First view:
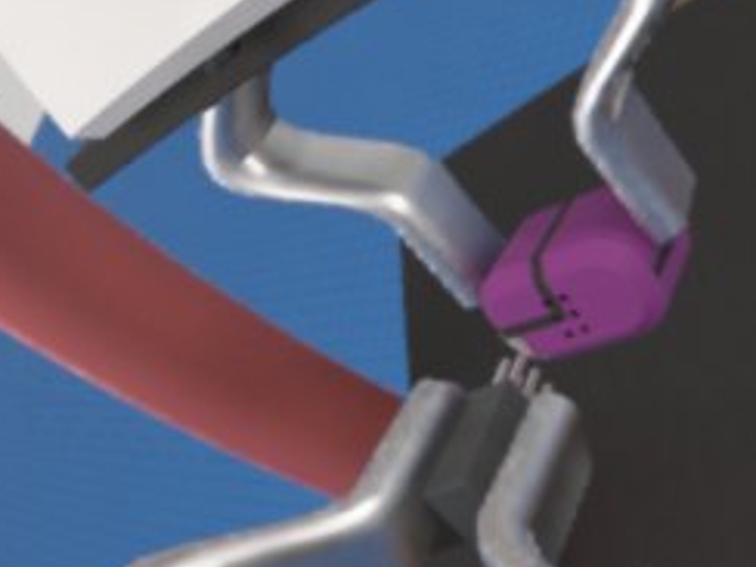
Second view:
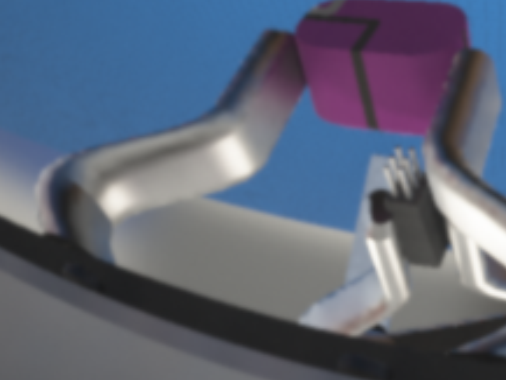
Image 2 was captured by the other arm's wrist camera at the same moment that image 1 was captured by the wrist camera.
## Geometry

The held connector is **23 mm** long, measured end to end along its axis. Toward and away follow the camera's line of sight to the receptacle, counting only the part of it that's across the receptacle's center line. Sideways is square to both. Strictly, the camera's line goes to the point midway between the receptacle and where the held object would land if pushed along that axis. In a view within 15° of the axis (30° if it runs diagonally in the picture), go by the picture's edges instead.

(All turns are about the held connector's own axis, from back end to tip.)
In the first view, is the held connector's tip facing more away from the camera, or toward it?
away
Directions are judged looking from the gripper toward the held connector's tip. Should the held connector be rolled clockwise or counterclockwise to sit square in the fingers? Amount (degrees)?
26° clockwise
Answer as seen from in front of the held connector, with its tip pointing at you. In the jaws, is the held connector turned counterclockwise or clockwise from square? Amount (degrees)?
26° clockwise
